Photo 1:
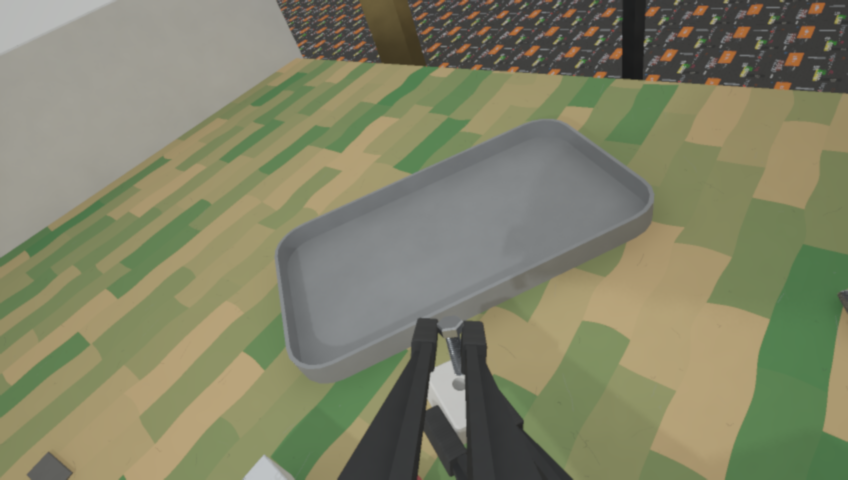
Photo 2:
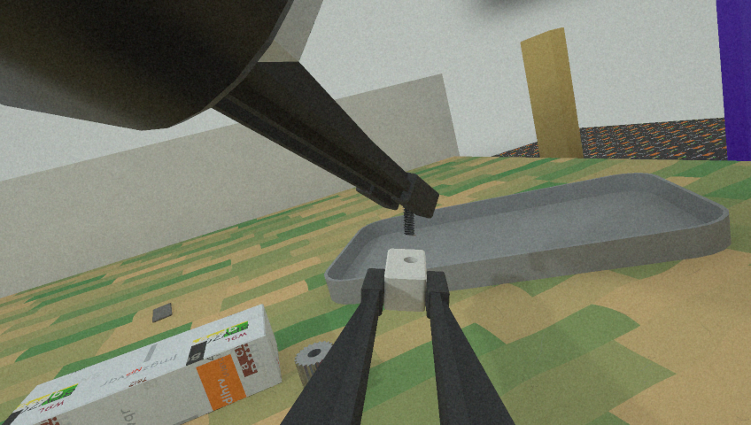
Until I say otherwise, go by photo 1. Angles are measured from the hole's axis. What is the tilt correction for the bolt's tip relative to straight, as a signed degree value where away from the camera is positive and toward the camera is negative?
+16°
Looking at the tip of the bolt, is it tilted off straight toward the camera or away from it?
Toward
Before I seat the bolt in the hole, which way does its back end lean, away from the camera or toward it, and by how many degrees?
Away from the camera, by 16 degrees.
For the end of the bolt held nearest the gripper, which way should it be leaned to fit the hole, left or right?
right
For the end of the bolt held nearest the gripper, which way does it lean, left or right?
left
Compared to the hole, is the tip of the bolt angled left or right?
Right.
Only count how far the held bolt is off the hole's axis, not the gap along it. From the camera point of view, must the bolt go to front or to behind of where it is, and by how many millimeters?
To behind, 2 mm
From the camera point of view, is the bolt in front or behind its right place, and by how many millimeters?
In front, 2 mm
